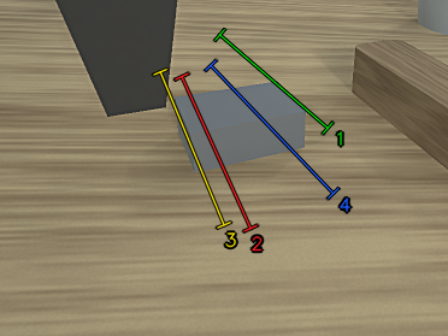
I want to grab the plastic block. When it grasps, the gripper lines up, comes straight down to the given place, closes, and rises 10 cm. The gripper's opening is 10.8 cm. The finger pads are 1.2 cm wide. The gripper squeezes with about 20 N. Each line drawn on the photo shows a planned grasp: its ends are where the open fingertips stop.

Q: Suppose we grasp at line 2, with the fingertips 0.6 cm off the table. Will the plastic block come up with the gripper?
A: Yes.
